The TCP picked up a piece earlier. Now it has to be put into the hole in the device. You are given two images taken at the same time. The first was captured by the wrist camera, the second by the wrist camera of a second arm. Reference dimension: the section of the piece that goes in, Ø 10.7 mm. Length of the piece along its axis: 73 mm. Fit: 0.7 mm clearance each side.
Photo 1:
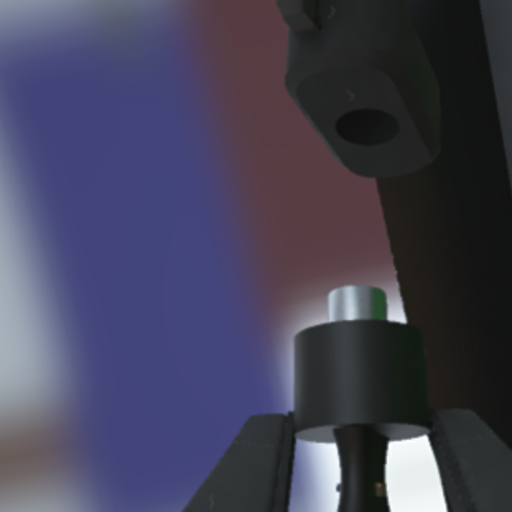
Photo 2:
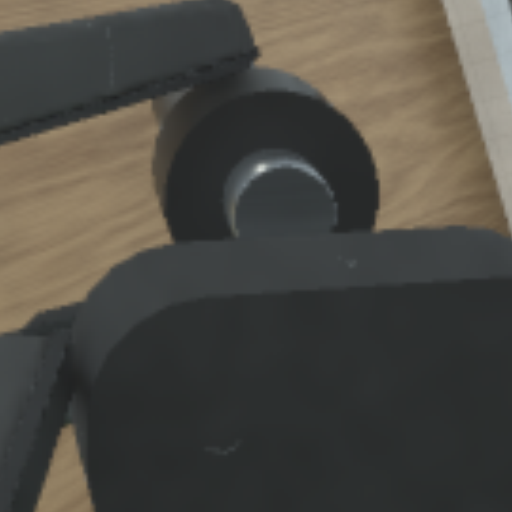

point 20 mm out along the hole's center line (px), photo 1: [365, 222]
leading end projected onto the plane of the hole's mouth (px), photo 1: [361, 143]
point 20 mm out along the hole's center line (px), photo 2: [262, 283]
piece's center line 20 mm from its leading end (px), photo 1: [361, 404]
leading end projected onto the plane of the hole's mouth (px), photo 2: [366, 318]
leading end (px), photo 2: [284, 216]
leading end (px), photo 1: [357, 294]
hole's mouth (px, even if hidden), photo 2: [311, 356]
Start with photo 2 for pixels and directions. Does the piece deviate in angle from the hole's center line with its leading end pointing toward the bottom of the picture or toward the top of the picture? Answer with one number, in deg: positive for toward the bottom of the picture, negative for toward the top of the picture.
-2
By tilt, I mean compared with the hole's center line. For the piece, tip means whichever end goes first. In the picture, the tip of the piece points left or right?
left
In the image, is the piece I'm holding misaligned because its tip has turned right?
No
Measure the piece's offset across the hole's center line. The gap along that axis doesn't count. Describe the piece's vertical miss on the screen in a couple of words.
Too far up
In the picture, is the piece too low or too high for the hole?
It's too high in the picture.
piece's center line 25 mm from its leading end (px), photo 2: [251, 165]
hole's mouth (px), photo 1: [367, 127]
